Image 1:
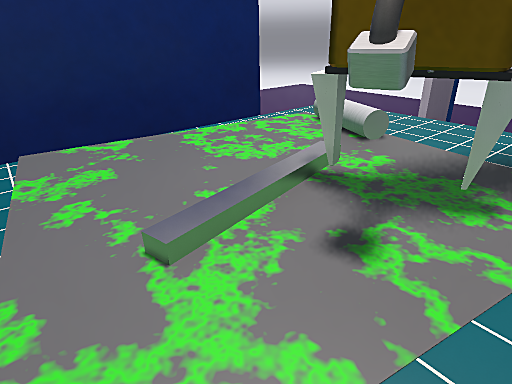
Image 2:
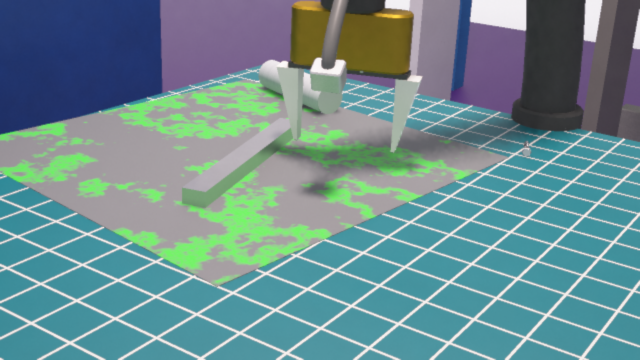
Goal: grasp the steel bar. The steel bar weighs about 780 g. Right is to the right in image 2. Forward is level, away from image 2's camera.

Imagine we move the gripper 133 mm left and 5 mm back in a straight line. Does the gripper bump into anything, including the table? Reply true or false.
true
